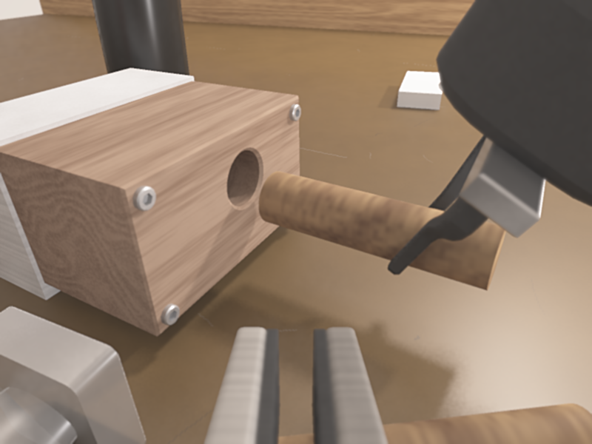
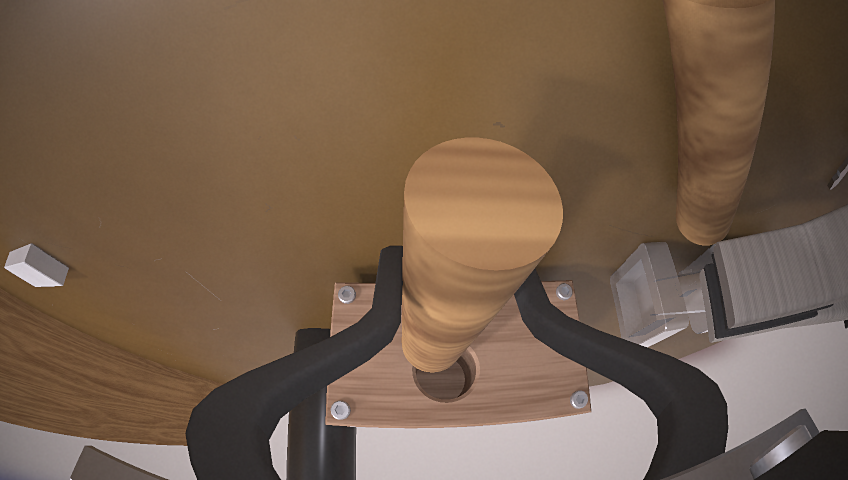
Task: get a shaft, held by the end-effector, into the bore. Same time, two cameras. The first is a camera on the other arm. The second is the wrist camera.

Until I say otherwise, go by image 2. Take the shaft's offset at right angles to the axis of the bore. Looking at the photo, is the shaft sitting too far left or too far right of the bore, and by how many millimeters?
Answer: Too far left, 5.2 mm
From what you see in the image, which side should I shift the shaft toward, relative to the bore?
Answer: The right
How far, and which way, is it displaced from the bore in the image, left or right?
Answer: 5.2 mm left
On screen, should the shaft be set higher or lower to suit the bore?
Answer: lower
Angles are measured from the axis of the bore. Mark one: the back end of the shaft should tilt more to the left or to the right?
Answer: left
